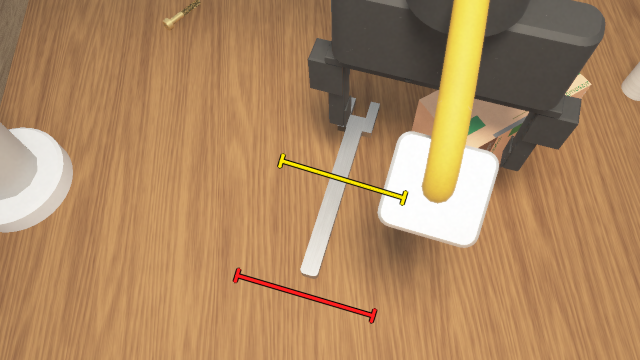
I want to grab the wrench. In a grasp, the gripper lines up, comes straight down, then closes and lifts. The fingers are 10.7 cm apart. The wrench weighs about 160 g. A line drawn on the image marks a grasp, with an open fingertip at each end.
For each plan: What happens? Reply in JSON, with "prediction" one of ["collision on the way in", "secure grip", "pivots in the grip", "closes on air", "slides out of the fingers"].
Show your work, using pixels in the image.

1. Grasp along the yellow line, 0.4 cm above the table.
Open fingertips: [281, 160] and [403, 197]
Way in: clear.
The fingers overlap it by 0.4 cm from their tips.
Width at the pads: 1.3 cm
Once gripped, the pads press on it head-on.
Weight: about 160 g
Center of mass: [340, 174], 0.4 cm horizontally from the middle of where it's gripped
The pads can hold that.
Answer: {"prediction": "secure grip"}
